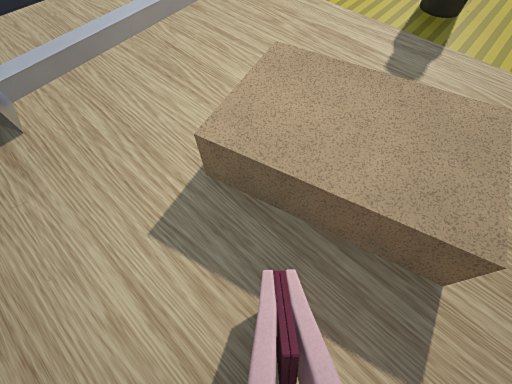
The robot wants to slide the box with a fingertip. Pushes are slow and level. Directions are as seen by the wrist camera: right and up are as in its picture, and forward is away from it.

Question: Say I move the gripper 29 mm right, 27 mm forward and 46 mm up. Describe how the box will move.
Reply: It slides along with almost no turn.

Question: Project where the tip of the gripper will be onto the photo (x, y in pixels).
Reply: [327, 183]

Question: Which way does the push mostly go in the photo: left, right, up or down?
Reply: up

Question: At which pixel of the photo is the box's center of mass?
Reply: [347, 145]

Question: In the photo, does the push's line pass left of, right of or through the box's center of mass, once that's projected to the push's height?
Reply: Through it
